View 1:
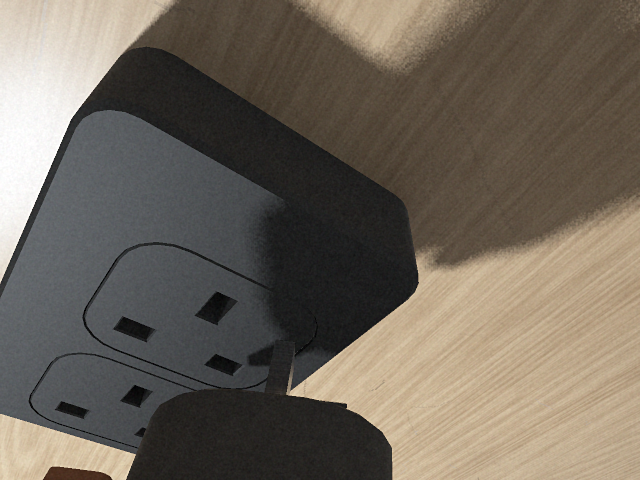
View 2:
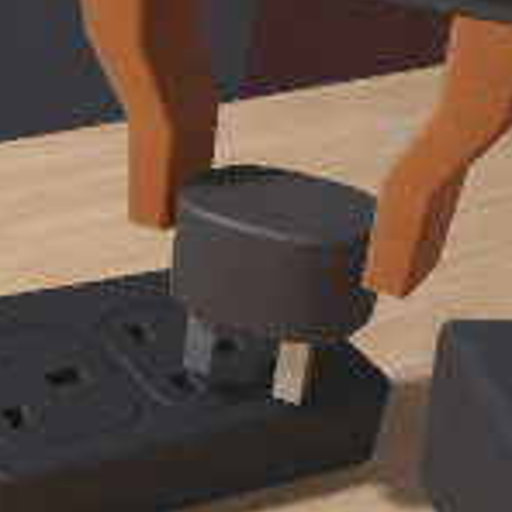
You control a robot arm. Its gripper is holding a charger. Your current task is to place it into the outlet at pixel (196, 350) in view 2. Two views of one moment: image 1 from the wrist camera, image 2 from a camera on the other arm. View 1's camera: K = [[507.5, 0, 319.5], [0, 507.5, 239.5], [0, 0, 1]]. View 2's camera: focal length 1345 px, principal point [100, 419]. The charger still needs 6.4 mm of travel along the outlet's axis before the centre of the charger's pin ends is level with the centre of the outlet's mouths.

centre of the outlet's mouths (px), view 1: [200, 327]
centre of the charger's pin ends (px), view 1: [284, 373]
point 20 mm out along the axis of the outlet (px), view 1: [179, 413]
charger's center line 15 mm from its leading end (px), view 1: [273, 438]
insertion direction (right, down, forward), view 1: [0.02, -0.67, 0.74]
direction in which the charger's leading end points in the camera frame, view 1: [0.10, -0.62, 0.78]
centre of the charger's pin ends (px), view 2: [260, 367]
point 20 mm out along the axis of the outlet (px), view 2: [209, 278]
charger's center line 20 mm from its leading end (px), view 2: [271, 288]
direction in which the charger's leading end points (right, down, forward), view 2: [-0.07, 0.86, 0.51]
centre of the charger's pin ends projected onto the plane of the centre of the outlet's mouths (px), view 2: [255, 390]
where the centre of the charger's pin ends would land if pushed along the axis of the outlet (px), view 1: [286, 349]
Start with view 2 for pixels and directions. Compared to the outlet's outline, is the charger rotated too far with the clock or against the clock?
against
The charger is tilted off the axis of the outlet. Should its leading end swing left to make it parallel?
yes
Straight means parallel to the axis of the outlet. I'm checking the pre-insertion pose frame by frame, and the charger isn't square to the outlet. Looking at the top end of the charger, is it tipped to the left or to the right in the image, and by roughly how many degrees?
To the left, about 3°
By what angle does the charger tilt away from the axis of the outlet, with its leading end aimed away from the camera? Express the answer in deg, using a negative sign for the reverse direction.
-4
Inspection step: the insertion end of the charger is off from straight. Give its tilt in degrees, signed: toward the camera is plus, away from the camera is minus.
4°
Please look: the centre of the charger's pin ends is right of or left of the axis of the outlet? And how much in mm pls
15.4 mm right
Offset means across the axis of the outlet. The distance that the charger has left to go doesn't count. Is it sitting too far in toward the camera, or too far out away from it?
Too far in toward the camera
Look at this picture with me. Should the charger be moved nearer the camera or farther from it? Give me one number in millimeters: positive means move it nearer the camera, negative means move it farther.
-12.3 mm
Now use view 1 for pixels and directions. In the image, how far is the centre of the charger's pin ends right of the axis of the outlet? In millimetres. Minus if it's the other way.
19.3
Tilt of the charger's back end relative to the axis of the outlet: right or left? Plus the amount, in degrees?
5° left
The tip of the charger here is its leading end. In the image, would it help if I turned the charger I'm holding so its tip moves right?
No
